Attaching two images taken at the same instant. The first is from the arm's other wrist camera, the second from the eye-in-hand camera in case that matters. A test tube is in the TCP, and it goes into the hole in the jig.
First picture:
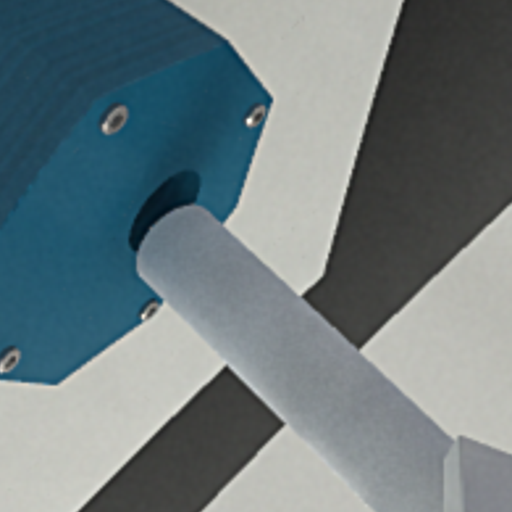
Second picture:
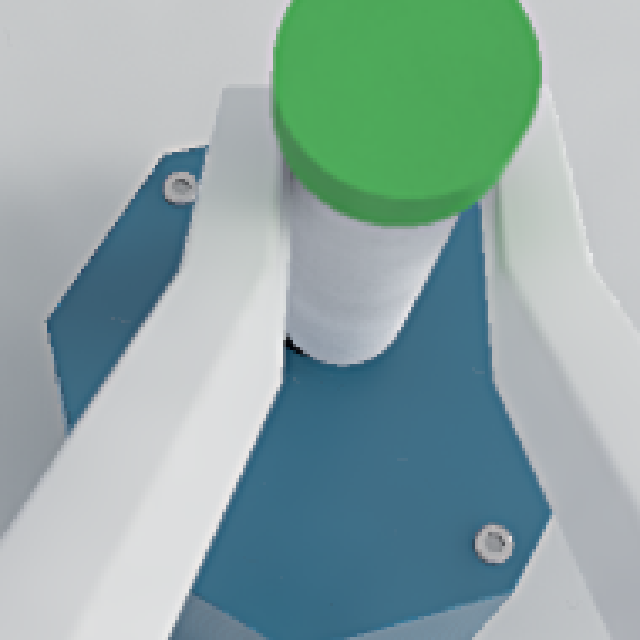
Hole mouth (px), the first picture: (165, 211)
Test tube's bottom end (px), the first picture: (171, 241)
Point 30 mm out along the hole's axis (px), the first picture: (257, 285)
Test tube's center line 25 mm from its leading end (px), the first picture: (237, 305)
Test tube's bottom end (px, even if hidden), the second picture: (342, 301)
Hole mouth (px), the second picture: (323, 293)
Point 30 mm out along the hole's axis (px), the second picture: (340, 222)
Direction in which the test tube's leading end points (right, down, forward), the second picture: [-0.07, 0.27, 0.96]
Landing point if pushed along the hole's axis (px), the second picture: (337, 317)
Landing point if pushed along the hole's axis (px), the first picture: (150, 224)
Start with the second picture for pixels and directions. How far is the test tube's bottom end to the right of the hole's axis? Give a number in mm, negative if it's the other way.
+3
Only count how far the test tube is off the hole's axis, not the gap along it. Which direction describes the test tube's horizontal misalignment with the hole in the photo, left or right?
Right
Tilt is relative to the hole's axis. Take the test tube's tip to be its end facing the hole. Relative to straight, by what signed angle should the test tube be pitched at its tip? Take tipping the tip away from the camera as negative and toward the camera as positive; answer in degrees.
+12°
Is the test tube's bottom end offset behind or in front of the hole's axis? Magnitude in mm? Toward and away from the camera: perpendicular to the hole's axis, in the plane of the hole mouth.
In front, 4 mm
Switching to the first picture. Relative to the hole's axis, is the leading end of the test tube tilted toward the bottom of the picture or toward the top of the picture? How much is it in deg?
Up, 4 degrees
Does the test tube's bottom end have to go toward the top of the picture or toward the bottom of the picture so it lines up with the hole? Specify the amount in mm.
Up, 4 mm
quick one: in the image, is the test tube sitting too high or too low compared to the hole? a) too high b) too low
b
